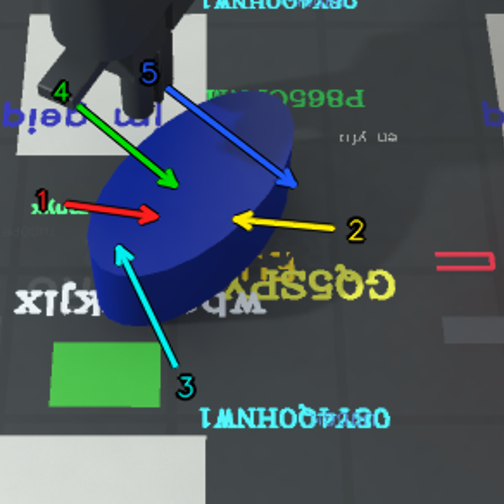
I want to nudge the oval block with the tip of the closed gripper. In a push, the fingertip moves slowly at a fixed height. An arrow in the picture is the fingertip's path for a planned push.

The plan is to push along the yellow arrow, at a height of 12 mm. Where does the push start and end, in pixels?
From [332, 228] to [236, 219]

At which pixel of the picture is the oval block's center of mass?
[193, 207]

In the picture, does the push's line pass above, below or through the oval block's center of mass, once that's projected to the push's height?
Through it

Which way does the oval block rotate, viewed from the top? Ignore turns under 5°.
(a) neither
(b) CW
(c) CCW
a
